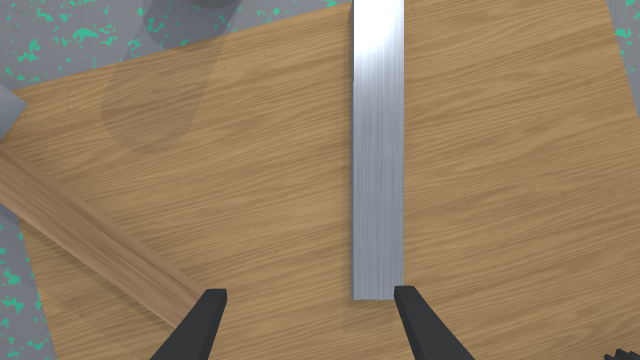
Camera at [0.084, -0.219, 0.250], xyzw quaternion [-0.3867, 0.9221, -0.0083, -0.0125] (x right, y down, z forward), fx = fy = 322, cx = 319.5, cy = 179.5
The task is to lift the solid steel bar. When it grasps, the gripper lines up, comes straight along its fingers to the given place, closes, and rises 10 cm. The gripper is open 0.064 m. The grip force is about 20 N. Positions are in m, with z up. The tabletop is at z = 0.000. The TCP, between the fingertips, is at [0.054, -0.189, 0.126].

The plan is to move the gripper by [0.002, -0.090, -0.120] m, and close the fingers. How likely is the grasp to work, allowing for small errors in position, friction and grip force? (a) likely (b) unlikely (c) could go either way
c
